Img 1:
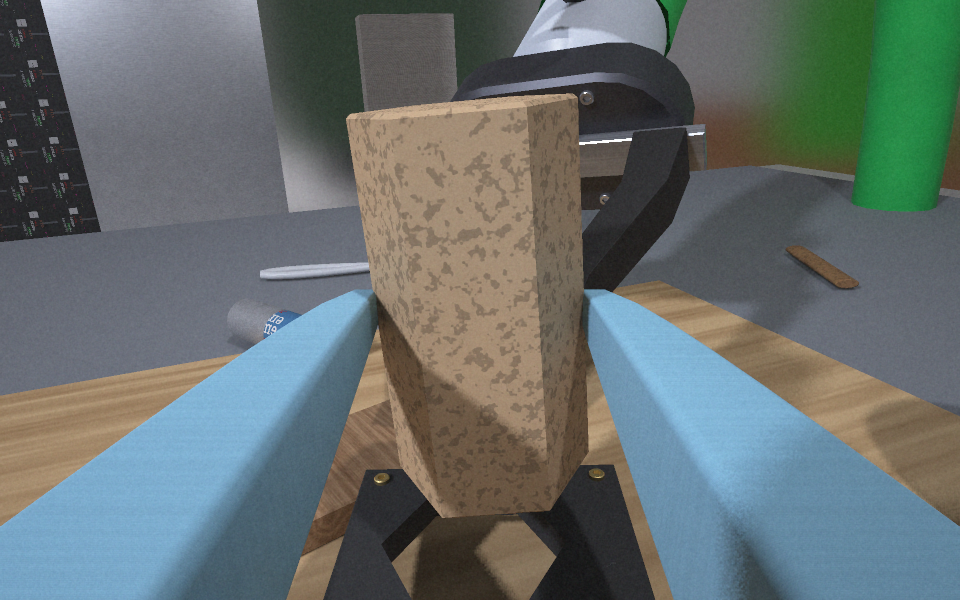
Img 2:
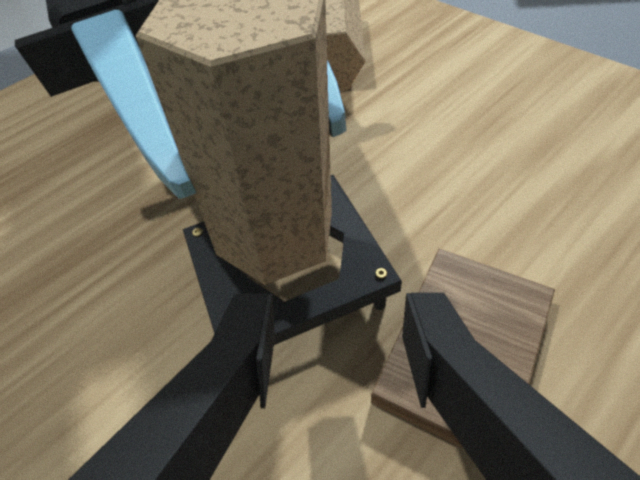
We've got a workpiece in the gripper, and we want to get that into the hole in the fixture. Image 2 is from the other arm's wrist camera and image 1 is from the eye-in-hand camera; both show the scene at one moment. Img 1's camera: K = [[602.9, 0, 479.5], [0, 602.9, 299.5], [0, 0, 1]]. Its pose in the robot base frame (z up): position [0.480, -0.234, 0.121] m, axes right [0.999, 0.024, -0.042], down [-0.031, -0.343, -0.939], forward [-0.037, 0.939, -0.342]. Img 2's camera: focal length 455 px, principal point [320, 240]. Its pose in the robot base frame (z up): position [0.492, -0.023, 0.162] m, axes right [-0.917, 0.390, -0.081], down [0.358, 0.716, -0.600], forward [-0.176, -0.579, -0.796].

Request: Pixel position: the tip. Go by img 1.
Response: [494, 461]
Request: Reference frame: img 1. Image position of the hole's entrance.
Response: [473, 542]
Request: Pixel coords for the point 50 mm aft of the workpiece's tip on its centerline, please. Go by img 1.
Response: [473, 243]
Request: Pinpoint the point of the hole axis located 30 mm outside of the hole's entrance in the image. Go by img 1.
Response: [466, 428]
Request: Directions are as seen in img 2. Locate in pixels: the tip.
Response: [276, 234]
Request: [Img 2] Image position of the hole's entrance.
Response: [294, 252]
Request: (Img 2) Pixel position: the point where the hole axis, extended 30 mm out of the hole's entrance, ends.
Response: [282, 199]
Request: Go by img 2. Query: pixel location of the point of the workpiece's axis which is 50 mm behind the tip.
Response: [253, 111]
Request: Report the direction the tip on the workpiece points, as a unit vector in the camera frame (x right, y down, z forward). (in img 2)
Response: [0.04, 0.61, 0.79]
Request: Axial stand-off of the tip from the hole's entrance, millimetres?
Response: 18.9 mm
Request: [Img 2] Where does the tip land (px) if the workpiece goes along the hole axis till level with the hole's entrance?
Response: [284, 265]
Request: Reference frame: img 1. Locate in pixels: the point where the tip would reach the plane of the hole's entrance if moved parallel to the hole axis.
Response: [497, 530]
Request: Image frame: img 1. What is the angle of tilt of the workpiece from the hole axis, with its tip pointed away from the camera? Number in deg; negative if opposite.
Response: -0.2
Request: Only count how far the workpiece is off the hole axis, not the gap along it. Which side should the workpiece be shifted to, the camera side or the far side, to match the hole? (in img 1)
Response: The camera side, 3.4 mm.
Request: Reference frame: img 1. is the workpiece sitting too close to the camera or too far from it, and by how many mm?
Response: too far from the camera, 3.4 mm
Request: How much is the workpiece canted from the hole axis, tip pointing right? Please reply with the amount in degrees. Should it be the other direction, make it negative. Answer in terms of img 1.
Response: 2.6
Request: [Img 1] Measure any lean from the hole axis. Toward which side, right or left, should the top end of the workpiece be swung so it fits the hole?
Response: right
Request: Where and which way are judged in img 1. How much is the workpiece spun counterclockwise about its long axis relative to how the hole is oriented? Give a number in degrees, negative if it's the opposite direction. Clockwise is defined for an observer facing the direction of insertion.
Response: 1.4
